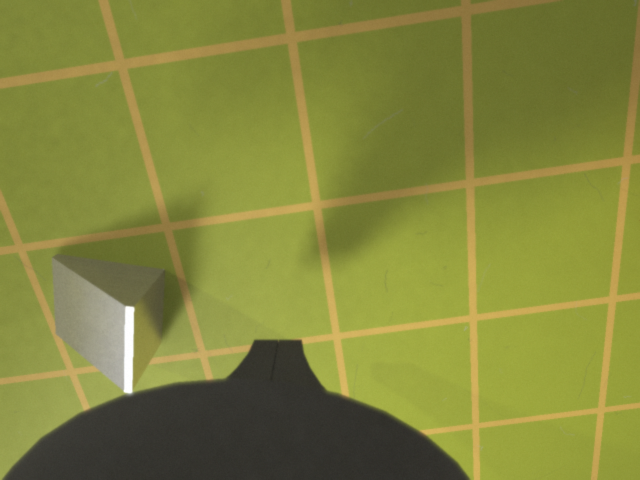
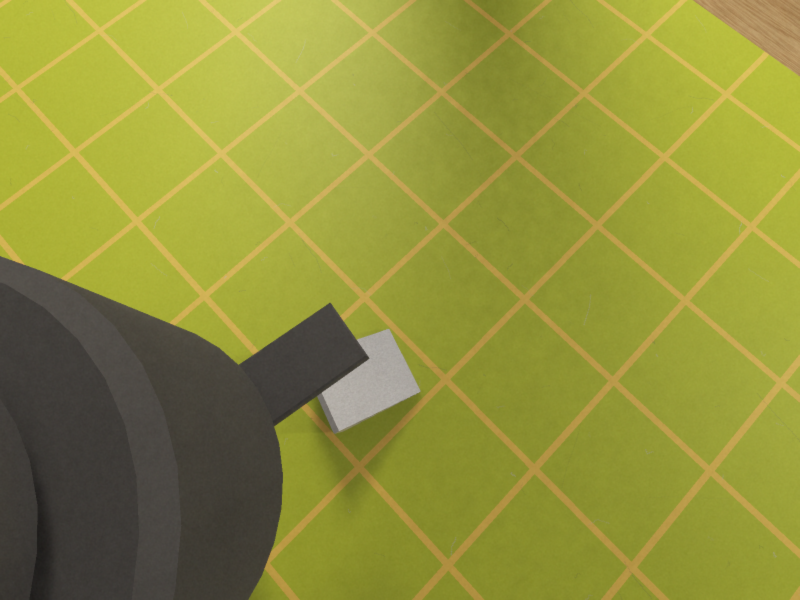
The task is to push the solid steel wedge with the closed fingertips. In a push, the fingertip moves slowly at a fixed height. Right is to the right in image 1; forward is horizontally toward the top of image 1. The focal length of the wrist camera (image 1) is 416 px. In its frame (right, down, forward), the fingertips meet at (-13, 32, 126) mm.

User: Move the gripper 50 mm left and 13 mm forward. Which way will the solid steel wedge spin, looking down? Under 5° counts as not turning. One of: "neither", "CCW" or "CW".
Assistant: CCW

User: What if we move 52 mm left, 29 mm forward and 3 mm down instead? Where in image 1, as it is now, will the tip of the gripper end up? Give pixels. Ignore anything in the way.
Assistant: (95, 255)

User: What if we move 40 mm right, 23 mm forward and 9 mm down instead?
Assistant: (409, 264)

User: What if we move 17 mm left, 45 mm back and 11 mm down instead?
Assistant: (238, 435)

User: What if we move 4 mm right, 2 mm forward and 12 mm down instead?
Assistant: (292, 320)
